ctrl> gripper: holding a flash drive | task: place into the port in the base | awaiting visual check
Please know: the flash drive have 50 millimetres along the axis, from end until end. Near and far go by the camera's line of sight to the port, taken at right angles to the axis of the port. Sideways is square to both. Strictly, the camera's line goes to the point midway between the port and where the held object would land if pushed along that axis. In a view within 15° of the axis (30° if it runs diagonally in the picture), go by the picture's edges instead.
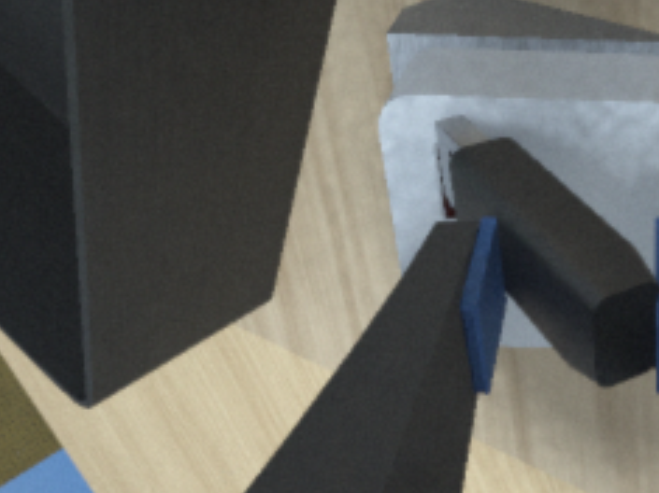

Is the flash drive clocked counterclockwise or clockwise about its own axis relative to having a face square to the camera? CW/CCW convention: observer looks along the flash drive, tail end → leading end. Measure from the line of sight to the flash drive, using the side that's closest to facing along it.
clockwise

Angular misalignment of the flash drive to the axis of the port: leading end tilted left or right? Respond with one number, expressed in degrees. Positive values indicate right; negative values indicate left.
-28

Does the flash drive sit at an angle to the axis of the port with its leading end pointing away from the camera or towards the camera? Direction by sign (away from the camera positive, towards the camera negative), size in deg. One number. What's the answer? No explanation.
14

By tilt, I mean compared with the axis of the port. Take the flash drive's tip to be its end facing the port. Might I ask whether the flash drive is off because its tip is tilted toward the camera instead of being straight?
No

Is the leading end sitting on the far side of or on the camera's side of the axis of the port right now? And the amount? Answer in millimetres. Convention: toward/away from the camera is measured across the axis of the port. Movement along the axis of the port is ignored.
camera's side, 4.9 mm

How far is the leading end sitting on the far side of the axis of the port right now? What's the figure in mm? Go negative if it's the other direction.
-4.9
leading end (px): (454, 155)
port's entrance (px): (457, 182)
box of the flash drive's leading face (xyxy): [433, 113, 473, 195]
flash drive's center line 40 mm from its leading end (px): (585, 291)
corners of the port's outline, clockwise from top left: (436, 144), (471, 145), (477, 219), (444, 218)
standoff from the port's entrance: 1.2 mm
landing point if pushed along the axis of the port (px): (455, 151)
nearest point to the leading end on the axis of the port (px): (456, 187)
